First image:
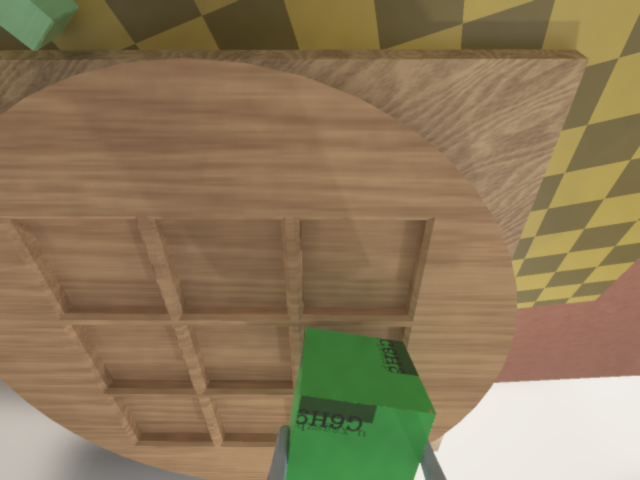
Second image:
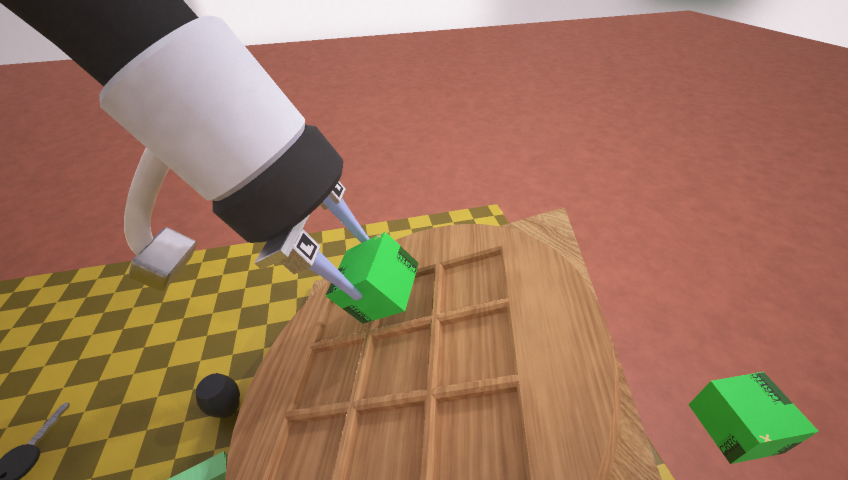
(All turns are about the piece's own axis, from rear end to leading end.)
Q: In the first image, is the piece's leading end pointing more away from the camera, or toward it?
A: away
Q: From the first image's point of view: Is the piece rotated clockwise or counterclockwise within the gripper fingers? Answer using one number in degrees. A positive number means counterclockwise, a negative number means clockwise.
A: -9
